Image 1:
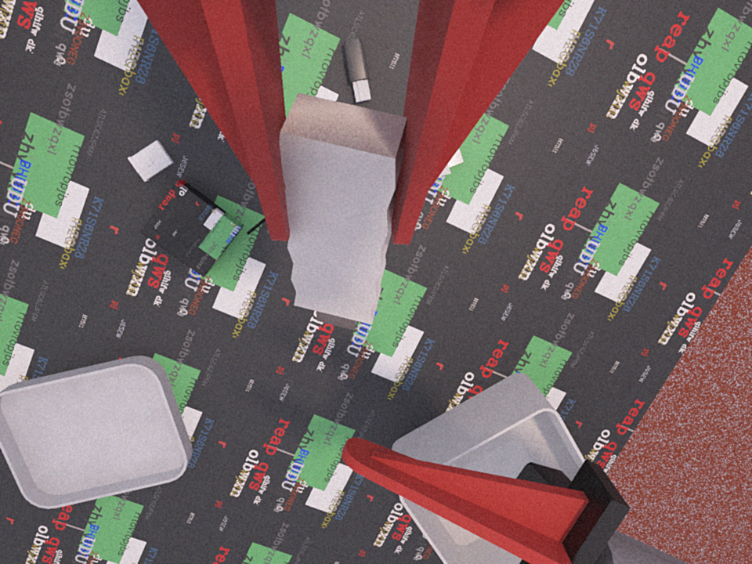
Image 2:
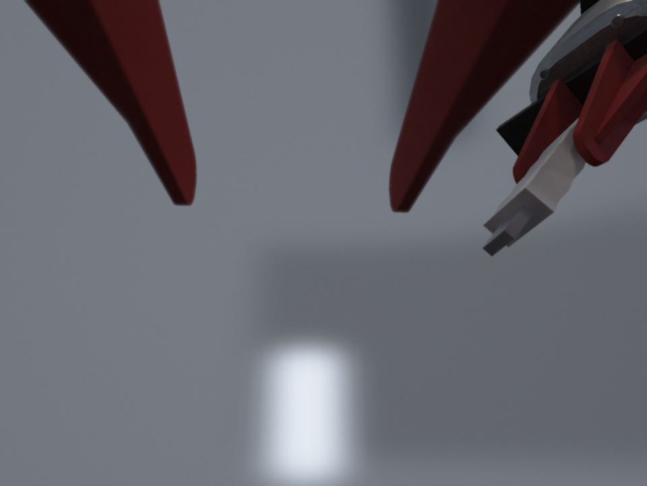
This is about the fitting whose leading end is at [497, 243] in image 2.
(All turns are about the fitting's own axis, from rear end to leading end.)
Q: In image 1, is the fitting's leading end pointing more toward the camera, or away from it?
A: Away
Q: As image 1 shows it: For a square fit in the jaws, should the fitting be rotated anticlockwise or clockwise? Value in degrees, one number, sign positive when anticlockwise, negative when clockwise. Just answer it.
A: 14
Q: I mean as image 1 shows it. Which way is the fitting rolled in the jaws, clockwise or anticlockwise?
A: Clockwise
